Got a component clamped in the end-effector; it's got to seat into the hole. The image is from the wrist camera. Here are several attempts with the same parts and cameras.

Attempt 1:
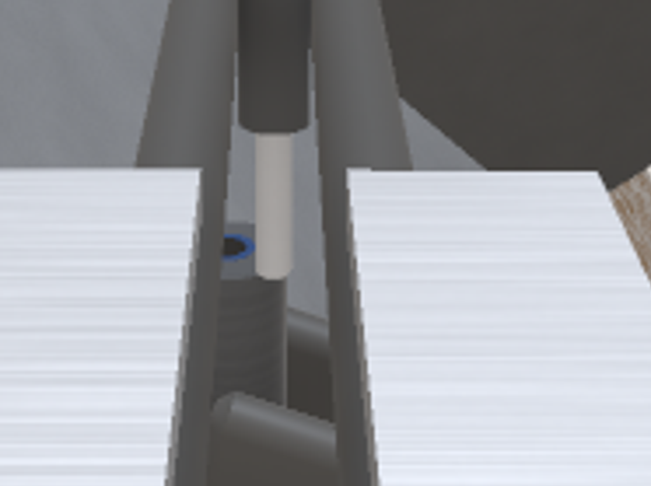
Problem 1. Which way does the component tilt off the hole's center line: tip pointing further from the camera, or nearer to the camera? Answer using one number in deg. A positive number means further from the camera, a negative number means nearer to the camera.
-2
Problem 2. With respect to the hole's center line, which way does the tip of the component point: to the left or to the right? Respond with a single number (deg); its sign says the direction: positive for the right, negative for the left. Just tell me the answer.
-1
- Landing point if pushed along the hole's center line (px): (273, 280)
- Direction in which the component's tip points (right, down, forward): [-0.01, 0.98, 0.22]
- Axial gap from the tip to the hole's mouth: 0.7 mm

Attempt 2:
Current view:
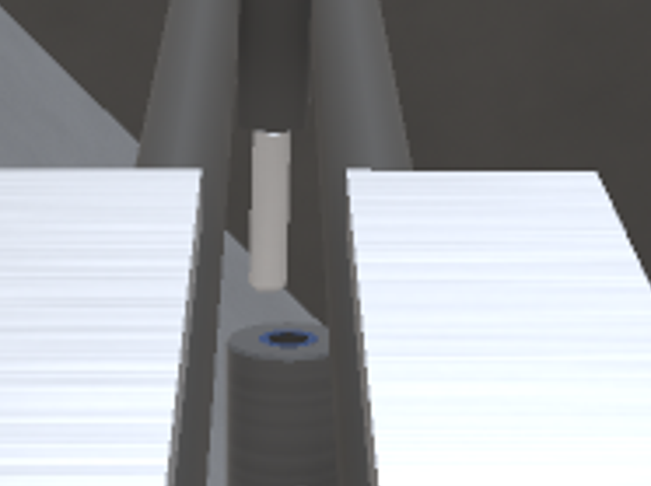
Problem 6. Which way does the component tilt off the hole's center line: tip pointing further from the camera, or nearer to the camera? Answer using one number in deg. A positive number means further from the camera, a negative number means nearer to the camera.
3
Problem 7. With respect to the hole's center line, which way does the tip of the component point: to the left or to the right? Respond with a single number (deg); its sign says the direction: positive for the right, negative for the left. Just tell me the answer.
-1
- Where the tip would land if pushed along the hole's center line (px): (267, 352)
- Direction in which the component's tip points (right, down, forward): [-0.03, 1.00, 0.07]
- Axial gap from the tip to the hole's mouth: 6.9 mm

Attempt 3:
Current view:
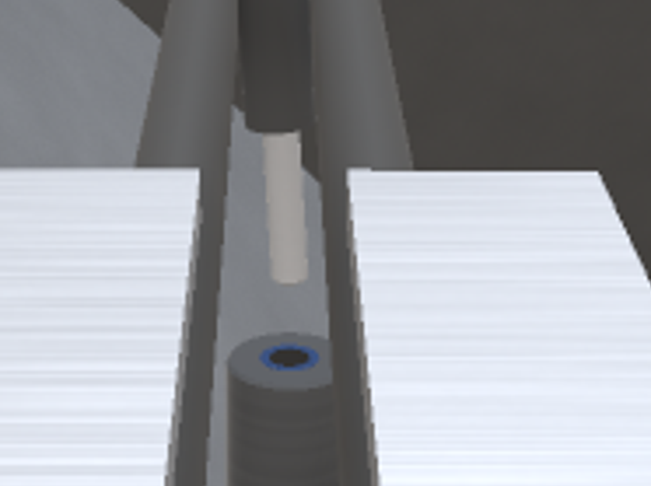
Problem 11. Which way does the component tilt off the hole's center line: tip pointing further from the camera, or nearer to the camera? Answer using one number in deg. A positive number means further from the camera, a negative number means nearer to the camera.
0
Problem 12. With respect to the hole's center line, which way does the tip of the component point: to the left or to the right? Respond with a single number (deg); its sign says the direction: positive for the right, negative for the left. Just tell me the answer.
4
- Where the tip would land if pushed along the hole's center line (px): (289, 353)
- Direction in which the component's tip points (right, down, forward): [0.06, 0.99, 0.15]
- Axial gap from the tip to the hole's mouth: 8.4 mm

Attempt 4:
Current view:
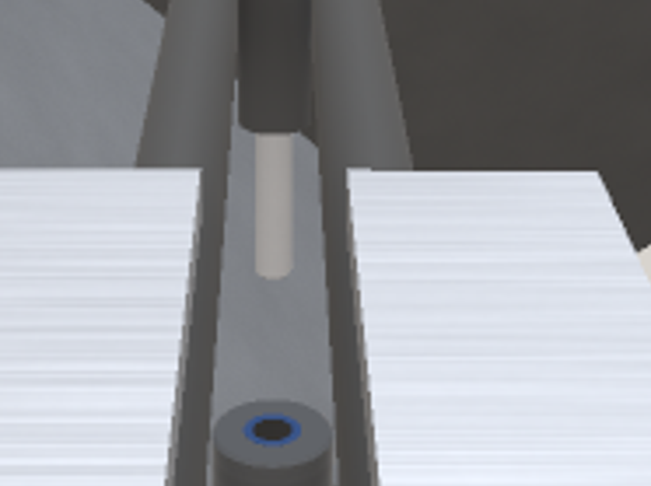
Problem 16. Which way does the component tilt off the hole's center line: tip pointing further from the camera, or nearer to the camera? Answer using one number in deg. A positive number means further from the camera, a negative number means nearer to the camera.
0
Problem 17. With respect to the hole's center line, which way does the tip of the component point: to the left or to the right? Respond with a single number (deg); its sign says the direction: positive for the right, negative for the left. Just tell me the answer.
0
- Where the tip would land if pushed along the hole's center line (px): (272, 429)
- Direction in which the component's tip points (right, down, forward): [-0.01, 0.98, 0.22]
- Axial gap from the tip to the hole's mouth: 19.1 mm

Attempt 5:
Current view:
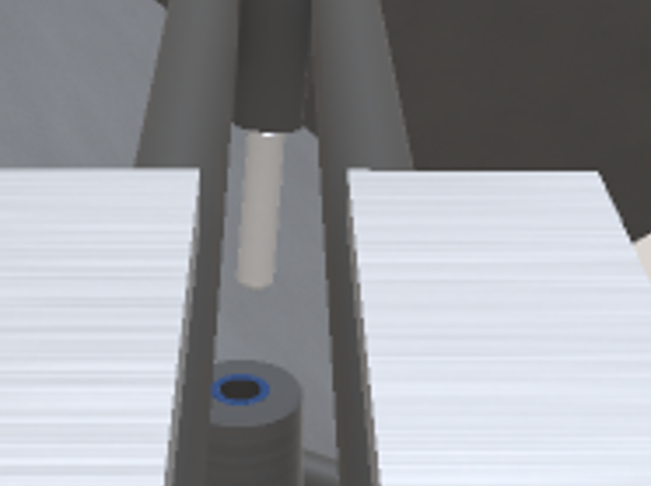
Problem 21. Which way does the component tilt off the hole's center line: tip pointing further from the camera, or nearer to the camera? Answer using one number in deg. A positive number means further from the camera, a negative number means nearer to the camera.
-7
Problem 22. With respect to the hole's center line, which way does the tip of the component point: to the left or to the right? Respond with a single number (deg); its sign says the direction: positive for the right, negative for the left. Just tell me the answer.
-4
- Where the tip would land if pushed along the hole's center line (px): (254, 389)
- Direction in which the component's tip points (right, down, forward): [-0.08, 0.99, 0.10]
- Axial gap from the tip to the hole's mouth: 12.5 mm

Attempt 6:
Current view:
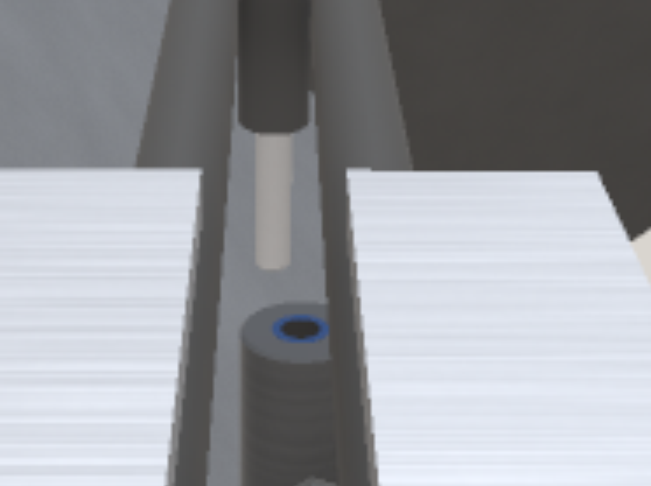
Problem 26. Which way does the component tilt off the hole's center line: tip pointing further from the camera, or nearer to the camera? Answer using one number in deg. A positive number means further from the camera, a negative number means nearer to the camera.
5
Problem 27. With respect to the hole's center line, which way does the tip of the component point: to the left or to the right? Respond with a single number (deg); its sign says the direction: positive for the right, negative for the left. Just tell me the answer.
0
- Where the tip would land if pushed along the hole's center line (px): (272, 329)
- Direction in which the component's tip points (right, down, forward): [-0.01, 0.96, 0.30]
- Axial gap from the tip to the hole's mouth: 7.9 mm

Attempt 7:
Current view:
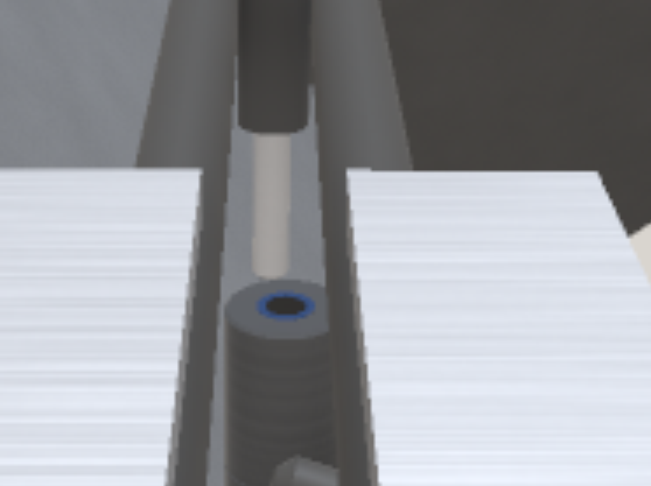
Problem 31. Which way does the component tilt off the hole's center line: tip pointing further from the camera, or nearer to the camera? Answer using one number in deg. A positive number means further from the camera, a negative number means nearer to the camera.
0
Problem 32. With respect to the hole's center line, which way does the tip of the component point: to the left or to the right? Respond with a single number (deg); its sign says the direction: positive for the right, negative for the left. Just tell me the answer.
-1
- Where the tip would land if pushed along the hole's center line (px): (270, 310)
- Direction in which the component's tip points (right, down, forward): [-0.02, 0.98, 0.22]
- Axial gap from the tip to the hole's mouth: 4.3 mm

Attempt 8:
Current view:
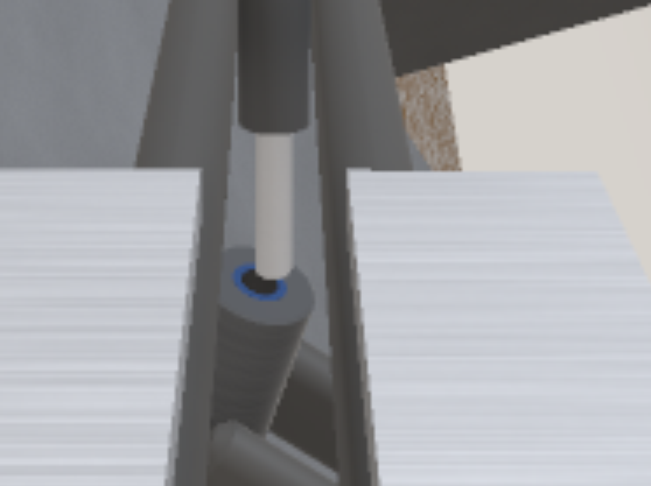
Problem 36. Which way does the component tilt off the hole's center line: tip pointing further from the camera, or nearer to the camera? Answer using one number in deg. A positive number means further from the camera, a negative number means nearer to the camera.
-8
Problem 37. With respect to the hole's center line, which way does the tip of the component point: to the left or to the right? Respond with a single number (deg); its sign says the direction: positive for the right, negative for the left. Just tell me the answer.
18
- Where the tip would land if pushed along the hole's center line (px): (253, 330)
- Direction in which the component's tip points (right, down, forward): [-0.01, 0.98, 0.22]
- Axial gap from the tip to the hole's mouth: 7.9 mm
